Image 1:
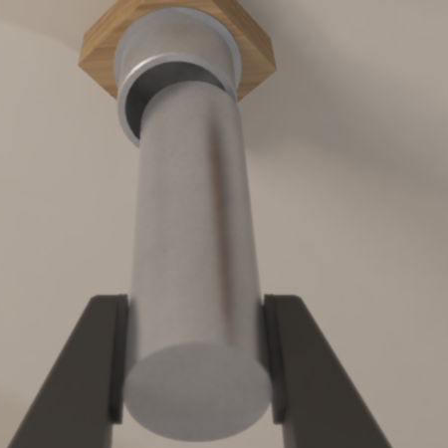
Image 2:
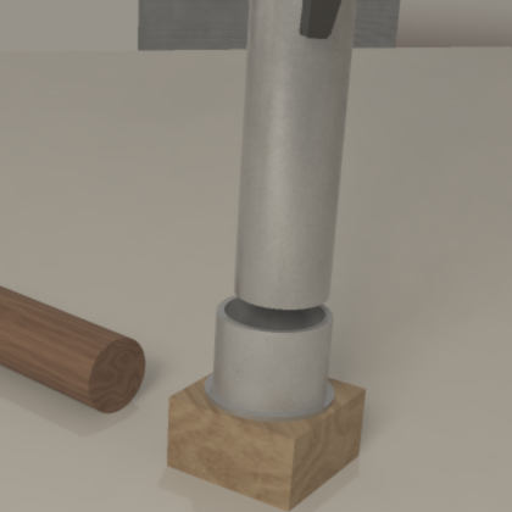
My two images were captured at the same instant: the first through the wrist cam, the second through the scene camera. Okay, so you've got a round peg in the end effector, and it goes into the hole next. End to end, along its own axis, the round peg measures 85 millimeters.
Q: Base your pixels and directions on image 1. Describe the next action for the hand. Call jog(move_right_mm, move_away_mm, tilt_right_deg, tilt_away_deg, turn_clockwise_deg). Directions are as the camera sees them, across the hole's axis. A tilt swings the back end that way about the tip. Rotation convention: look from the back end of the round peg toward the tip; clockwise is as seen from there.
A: jog(-3.3, -2.5, 0, 0, 0)
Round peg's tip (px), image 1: (191, 127)
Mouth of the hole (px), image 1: (177, 110)
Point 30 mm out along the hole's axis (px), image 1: (177, 180)
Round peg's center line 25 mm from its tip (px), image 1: (192, 186)
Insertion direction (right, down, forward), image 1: [0.00, -0.67, 0.75]
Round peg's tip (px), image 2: (281, 292)
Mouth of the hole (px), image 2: (274, 311)
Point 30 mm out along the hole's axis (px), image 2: (283, 193)
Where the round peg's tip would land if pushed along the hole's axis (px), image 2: (280, 306)
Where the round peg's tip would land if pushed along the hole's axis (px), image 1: (191, 119)

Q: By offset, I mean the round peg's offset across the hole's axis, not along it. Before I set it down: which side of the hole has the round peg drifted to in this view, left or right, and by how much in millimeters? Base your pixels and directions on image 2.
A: Right, 1.4 millimeters

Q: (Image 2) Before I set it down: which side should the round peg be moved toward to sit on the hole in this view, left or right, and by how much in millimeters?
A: Left, 1.4 millimeters
